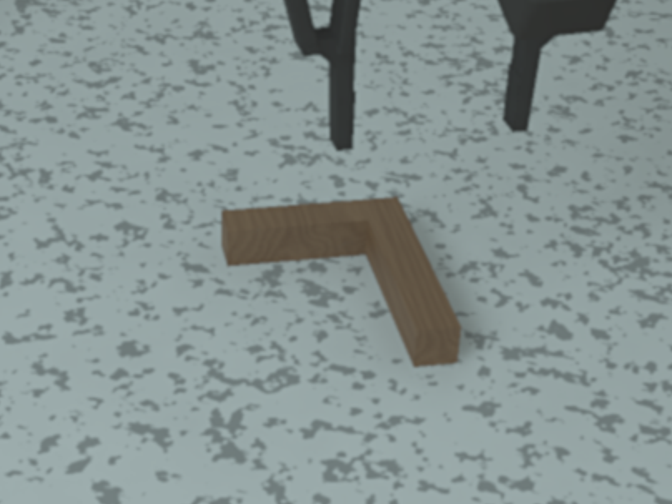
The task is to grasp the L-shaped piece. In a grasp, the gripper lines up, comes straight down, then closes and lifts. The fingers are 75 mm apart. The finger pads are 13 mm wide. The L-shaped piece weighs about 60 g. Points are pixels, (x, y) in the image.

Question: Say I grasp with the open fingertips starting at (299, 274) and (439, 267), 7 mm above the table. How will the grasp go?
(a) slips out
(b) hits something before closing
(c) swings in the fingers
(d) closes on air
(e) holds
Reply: e
